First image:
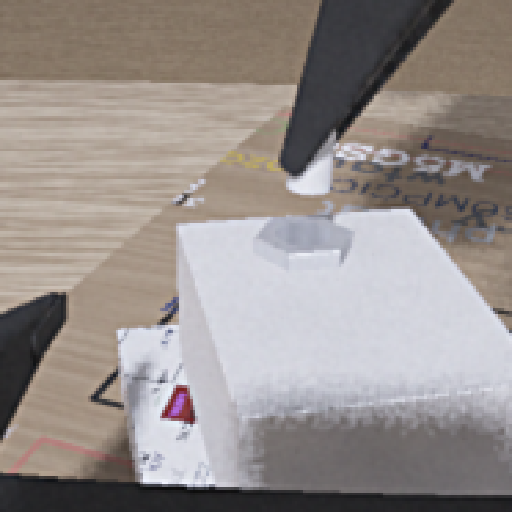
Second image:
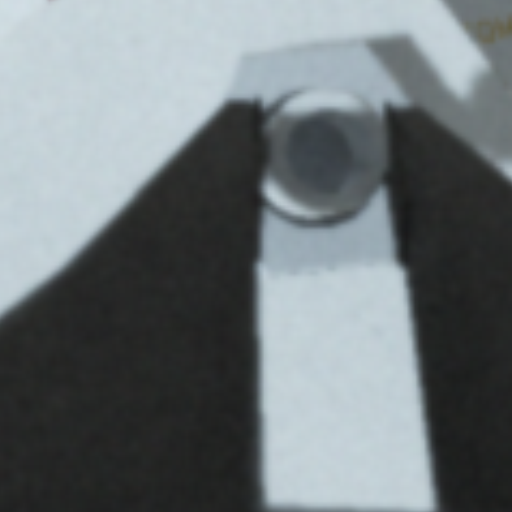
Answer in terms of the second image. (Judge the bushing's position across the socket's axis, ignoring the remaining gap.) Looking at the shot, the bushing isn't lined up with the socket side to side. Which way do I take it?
Right
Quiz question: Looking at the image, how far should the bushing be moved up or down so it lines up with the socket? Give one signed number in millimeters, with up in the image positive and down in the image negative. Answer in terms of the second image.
+1.0 mm
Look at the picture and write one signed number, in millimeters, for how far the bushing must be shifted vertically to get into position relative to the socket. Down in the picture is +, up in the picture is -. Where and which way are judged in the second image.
-1.0 mm
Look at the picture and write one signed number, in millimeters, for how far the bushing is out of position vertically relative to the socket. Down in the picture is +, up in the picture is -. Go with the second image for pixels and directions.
+1.0 mm
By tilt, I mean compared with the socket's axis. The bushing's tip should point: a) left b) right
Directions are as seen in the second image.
b
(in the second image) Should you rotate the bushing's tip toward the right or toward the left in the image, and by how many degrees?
Toward the right, 2°
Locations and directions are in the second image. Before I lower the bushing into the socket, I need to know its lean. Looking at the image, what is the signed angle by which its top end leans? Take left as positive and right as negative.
-2°
